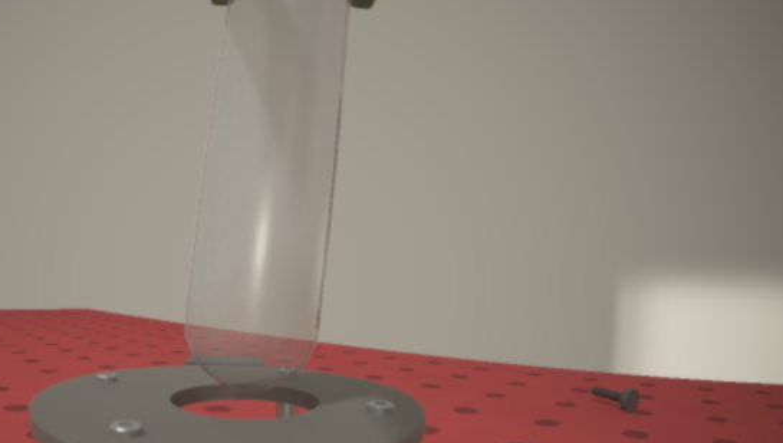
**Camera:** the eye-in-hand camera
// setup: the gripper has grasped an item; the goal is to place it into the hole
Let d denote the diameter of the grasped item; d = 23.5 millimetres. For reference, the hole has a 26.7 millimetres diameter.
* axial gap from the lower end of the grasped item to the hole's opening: 2 mm
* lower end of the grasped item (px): [244, 387]
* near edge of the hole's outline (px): [244, 419]
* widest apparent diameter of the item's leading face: 26 px
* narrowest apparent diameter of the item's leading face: 6 px
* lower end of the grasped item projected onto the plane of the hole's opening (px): [244, 399]
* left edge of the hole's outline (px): [170, 396]
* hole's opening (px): [244, 398]

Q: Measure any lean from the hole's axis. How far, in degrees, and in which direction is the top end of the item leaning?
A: 5.1° to the right

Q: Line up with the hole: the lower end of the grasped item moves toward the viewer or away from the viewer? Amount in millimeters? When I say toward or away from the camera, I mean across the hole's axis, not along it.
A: 0 mm
